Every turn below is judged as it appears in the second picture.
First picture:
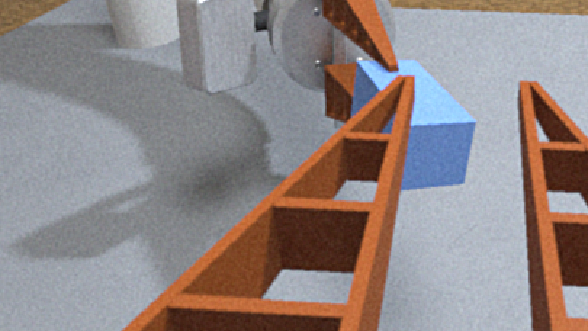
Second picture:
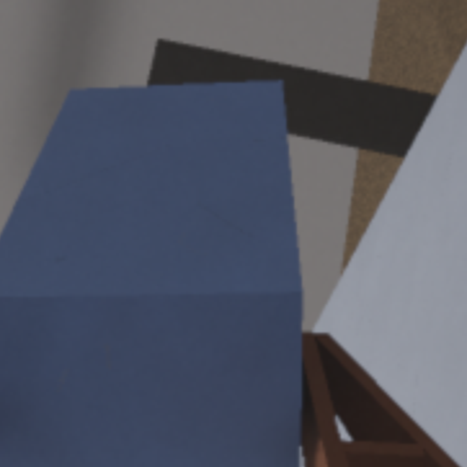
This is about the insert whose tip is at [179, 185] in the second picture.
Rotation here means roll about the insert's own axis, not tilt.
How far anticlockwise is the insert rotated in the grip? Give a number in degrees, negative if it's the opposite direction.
5
